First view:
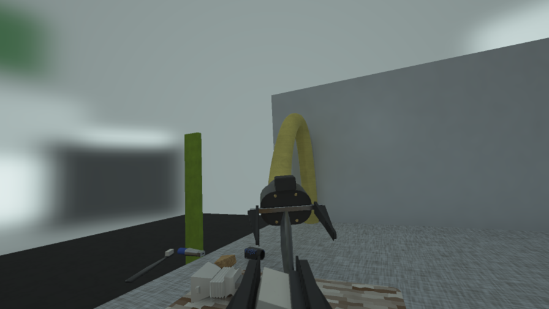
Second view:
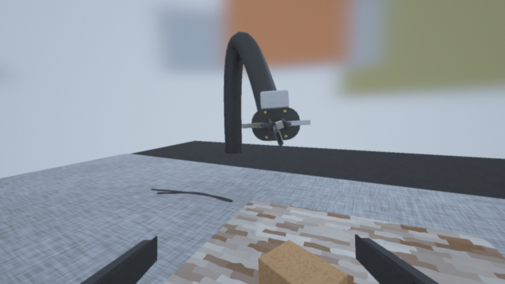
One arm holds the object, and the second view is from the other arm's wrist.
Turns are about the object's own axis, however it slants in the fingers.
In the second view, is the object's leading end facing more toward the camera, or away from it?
toward
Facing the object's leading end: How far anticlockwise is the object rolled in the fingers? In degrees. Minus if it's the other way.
16
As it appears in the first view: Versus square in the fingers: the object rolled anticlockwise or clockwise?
clockwise
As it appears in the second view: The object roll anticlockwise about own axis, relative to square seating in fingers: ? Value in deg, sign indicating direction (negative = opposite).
16
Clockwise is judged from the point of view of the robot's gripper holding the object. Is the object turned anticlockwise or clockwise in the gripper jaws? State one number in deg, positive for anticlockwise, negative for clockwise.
-16
